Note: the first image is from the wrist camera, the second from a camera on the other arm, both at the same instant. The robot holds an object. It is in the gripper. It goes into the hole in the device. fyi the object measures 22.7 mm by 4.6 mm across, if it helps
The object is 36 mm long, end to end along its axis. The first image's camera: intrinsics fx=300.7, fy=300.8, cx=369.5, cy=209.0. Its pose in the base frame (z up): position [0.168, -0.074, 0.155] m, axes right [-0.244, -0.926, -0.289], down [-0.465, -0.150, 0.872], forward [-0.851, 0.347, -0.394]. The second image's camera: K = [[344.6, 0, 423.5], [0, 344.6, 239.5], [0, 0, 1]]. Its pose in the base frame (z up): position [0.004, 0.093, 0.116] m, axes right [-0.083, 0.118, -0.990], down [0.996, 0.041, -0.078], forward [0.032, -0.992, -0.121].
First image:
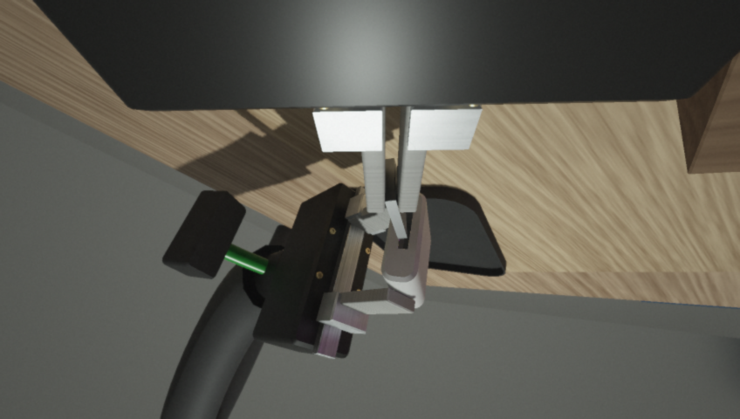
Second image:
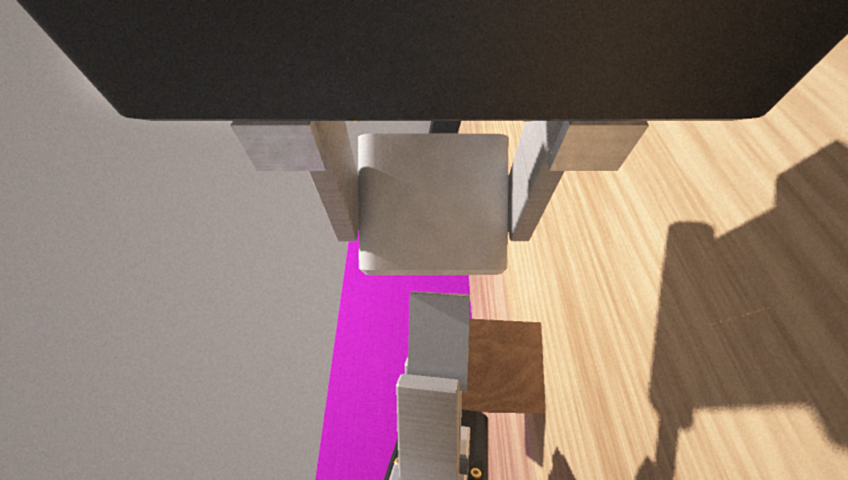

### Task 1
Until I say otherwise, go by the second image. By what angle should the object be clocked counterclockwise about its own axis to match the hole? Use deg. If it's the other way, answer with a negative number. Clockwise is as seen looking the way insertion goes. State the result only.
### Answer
-10
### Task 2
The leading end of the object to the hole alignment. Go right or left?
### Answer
left
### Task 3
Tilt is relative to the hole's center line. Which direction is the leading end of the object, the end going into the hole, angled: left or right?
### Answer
right
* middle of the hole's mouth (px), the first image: [405, 229]
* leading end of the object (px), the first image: [401, 219]
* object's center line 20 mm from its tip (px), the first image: [395, 198]
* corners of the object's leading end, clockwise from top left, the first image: [396, 201], [405, 200], [407, 238], [398, 239]
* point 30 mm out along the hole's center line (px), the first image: [397, 197]
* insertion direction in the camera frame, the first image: [0.22, 0.54, 0.82]
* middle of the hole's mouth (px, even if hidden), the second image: [436, 272]
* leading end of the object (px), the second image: [440, 293]
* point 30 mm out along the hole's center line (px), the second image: [436, 349]
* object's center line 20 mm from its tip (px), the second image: [438, 345]
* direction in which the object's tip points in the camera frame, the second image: [0.03, -1.00, -0.03]
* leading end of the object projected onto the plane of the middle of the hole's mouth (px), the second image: [440, 272]
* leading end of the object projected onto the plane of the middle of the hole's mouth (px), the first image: [403, 226]
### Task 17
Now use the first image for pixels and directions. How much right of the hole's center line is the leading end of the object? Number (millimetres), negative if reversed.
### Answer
-0.7
